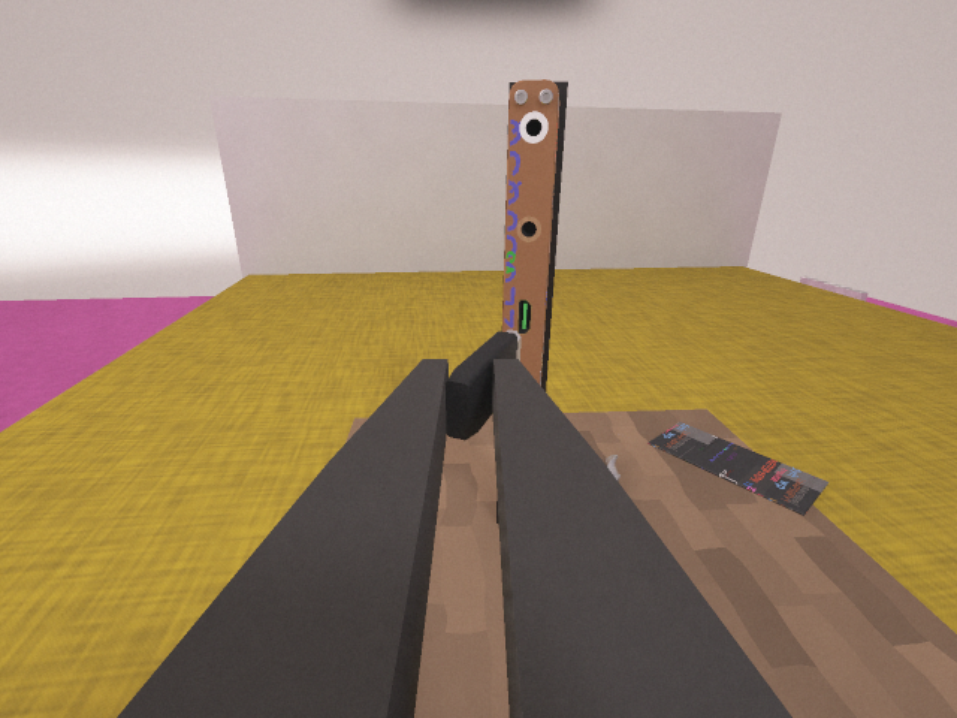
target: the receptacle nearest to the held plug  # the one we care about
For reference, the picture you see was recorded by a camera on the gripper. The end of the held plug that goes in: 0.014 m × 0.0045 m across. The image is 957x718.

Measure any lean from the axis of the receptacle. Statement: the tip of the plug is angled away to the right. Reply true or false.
true
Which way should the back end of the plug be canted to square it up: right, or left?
It should be canted right.
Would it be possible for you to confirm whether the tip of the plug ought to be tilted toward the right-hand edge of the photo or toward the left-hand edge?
It ought to be tilted toward the left-hand edge.
